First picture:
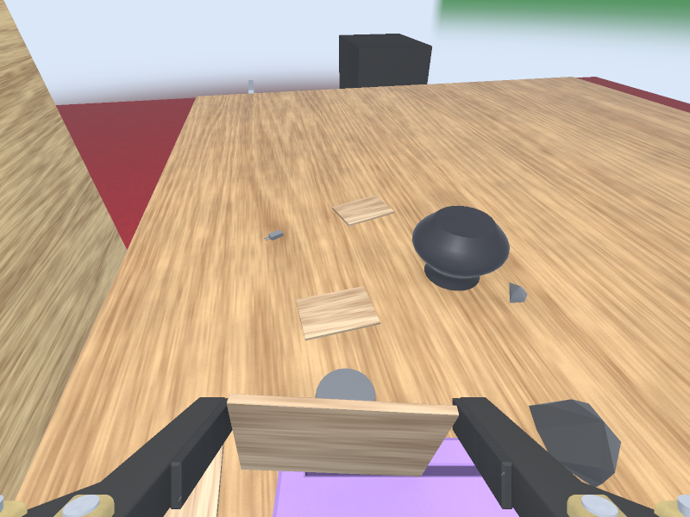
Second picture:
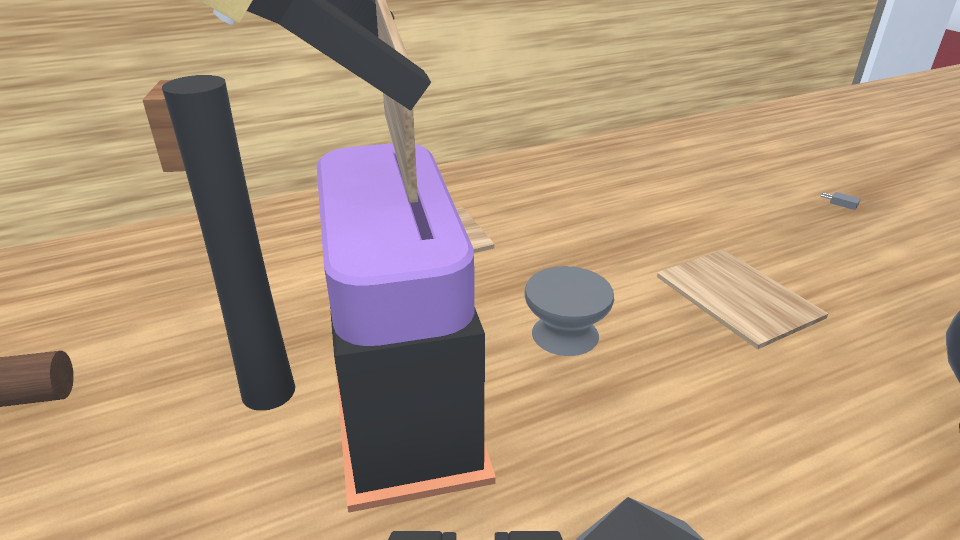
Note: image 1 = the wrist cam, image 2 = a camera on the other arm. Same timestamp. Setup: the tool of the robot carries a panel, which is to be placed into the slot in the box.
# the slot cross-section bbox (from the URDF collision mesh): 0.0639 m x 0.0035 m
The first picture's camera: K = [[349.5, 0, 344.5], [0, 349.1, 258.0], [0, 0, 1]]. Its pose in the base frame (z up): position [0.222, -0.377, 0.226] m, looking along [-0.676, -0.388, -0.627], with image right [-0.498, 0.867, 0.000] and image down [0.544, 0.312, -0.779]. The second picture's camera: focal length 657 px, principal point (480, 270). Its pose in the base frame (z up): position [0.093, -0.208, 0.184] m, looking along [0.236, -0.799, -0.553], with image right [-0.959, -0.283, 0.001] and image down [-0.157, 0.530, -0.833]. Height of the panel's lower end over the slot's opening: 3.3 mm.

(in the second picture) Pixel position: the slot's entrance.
(411, 189)

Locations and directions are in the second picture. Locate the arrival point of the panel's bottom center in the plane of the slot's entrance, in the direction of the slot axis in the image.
(400, 162)

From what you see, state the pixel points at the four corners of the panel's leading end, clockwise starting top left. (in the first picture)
(243, 460), (419, 468), (420, 476), (241, 469)

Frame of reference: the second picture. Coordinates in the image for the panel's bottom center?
(399, 154)

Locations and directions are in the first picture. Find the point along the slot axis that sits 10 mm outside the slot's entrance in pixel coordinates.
(396, 458)

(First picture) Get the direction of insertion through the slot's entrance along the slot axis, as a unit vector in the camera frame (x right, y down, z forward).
[0.00, 0.78, 0.63]

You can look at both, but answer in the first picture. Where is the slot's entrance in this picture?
(393, 470)

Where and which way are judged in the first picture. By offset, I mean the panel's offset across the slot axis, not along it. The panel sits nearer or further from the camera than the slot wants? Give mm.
Nearer, 4 mm.

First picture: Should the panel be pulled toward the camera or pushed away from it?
pushed

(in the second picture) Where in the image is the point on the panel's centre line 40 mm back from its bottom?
(391, 40)

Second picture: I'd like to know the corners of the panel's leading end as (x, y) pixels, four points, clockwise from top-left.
(384, 114), (391, 114), (418, 202), (409, 203)

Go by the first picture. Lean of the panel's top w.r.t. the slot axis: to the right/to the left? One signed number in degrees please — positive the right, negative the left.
5.8

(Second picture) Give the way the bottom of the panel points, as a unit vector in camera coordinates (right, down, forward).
[-0.02, 0.77, 0.63]

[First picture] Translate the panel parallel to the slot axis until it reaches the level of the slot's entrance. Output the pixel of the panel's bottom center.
(332, 472)

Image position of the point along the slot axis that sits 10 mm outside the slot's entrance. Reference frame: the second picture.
(409, 161)

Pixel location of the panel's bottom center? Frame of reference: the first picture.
(332, 468)

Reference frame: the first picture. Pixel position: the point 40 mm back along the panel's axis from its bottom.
(343, 413)
